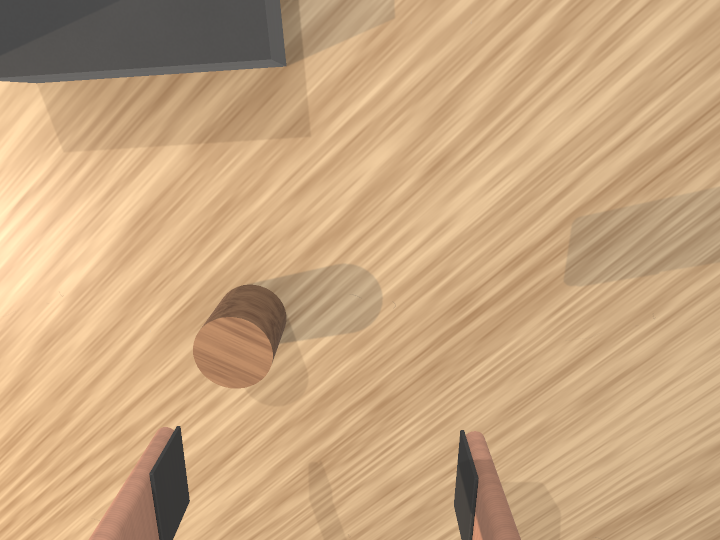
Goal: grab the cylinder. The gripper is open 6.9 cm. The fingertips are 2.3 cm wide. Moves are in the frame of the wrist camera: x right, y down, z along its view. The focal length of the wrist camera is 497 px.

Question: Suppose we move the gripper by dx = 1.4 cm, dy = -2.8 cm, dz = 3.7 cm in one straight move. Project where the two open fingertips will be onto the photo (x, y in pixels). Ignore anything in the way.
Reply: (268, 335) and (478, 338)

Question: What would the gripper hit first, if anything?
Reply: Nothing

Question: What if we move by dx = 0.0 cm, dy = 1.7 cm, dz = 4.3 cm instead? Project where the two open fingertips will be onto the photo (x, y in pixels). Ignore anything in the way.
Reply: (229, 464) and (432, 467)

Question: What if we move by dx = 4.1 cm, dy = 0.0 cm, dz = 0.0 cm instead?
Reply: (346, 465) and (618, 469)

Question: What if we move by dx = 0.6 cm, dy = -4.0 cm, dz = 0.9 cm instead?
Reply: (220, 304) and (473, 307)

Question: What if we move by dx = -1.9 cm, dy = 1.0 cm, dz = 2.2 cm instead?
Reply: (146, 468) and (377, 471)
